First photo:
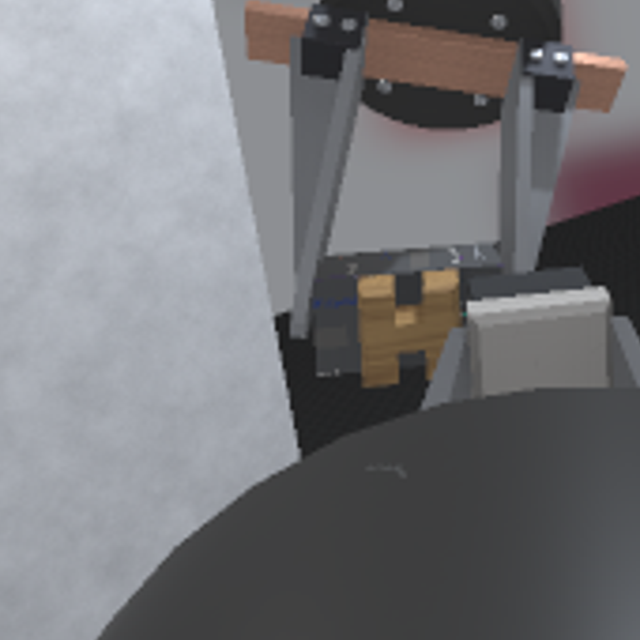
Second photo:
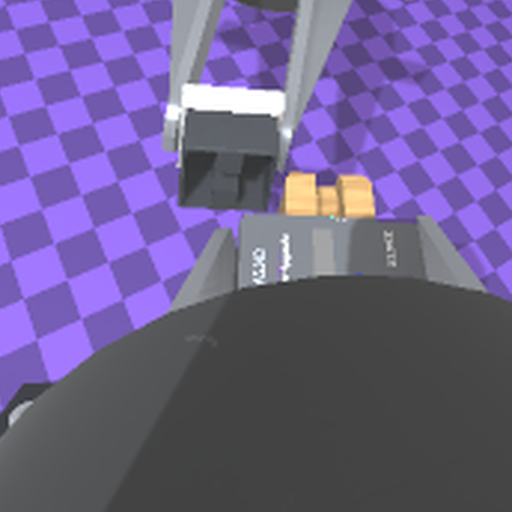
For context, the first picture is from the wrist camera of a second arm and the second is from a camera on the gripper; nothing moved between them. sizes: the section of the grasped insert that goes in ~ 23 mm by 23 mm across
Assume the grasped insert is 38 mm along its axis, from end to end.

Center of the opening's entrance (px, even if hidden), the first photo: [527, 324]
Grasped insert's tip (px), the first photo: [411, 337]
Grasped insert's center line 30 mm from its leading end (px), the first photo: [411, 299]
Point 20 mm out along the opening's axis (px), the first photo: [516, 289]
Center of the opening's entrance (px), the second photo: [226, 181]
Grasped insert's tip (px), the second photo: [321, 193]
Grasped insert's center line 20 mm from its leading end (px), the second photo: [325, 262]
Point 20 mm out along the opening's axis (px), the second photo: [222, 246]
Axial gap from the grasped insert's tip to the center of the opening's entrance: 1.4 mm
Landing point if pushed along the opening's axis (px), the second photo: [321, 189]
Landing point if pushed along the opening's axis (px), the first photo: [411, 340]
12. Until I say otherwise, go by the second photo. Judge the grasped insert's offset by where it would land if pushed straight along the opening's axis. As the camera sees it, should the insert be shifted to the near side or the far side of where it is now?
the near side
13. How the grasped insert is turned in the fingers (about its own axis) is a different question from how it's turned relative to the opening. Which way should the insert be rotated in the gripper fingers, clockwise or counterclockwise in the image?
Counterclockwise
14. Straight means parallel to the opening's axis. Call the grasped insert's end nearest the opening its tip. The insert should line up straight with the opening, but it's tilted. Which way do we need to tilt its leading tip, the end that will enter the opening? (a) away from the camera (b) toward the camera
a
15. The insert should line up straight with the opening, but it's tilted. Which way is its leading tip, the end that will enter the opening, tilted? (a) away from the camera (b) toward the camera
b
